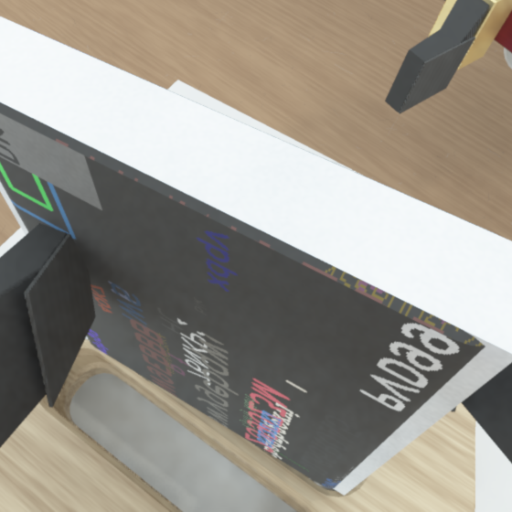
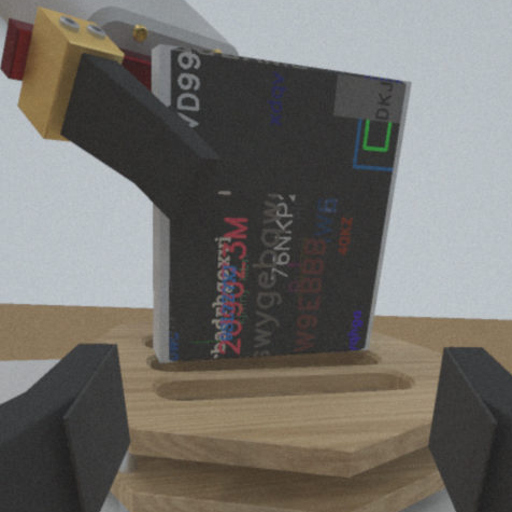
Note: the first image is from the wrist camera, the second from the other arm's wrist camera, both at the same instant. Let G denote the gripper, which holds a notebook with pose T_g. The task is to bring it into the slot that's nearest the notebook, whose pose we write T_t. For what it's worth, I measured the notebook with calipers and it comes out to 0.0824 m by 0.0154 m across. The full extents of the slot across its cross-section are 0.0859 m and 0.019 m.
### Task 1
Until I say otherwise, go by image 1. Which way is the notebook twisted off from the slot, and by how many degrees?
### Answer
Counterclockwise, 5°

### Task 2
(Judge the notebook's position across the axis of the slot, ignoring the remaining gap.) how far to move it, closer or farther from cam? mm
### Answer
farther, 3.3 mm

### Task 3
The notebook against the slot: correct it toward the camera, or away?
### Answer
away

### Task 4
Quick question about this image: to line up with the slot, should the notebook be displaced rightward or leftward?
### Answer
It should be displaced rightward.

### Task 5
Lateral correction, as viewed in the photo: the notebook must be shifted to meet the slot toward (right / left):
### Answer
Right

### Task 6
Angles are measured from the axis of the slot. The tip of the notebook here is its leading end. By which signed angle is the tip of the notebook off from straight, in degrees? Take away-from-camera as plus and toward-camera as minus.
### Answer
-3°

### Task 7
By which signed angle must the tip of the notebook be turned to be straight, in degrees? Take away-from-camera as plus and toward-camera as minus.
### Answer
+3°

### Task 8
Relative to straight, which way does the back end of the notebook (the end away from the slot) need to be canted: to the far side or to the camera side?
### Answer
Camera side

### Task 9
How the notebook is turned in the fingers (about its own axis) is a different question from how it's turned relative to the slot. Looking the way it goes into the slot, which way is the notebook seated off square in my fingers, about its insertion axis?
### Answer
Clockwise

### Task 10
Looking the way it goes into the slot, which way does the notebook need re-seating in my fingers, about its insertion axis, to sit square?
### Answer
Counterclockwise

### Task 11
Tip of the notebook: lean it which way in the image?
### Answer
Right

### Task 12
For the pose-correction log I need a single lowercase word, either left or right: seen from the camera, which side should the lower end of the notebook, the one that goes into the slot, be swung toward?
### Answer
right
